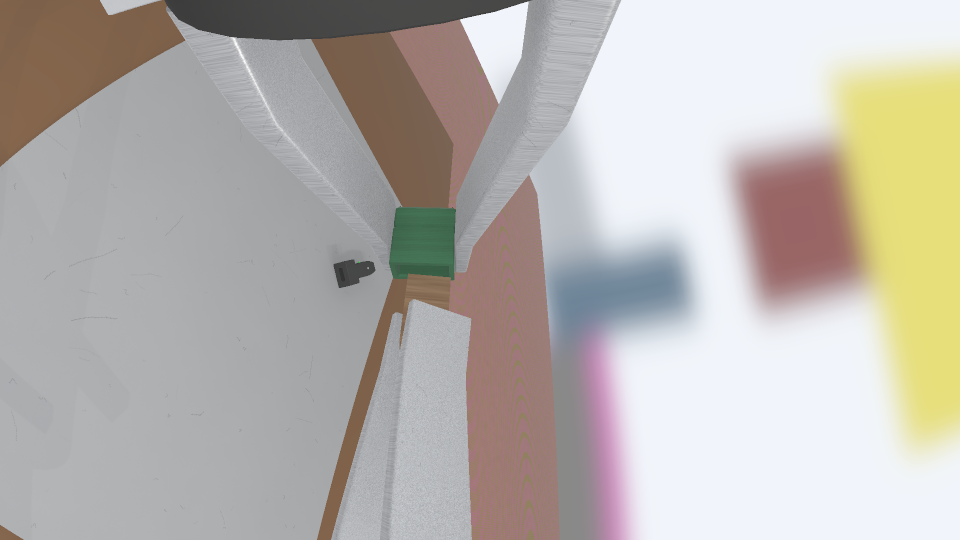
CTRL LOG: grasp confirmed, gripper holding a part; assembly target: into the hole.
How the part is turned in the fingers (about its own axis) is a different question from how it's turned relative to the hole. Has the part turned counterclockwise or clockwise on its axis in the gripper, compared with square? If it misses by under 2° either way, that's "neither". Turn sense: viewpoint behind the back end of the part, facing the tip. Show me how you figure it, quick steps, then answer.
Across its tip, its midline runs from (408, 278) to (450, 282)
Square in the fingers, that would run from (410, 273) to (447, 287)
So it's rolled about 24° counterclockwise
=> Counterclockwise
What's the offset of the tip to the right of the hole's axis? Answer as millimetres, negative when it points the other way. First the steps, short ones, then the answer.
Tip at (429, 280), hole at (422, 271)
Gap along the axis ≈ 0.9 mm
Pushed straight in, it lands at (429, 278)
Its miss has a component of 7.4 px right
Scale that way ≈ 2.83 px/mm
Offset = 7.4 / 2.83 = 2.6 mm
=> 2.6
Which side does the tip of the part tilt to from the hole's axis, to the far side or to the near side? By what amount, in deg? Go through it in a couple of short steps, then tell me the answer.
If it were straight, the part would be seen about 64° from end-on
It's seen about 51° from end-on
Its back end leans 64 - 51 = 13° to the near side, so its tip points to the far side
=> Far side, 13°
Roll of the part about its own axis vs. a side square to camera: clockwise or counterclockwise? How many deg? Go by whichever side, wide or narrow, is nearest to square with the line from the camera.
Counterclockwise, 1°
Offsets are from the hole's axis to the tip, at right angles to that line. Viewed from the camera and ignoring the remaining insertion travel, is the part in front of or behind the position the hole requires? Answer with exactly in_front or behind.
behind
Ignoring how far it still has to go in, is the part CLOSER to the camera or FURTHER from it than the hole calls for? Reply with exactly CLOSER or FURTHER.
FURTHER
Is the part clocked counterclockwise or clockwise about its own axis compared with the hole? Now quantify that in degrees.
Clockwise, 5°
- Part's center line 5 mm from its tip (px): (428, 291)
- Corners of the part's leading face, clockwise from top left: (408, 273), (450, 277), (449, 287), (408, 283)
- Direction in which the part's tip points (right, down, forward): [0.01, -0.76, 0.65]
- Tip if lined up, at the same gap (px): (422, 274)
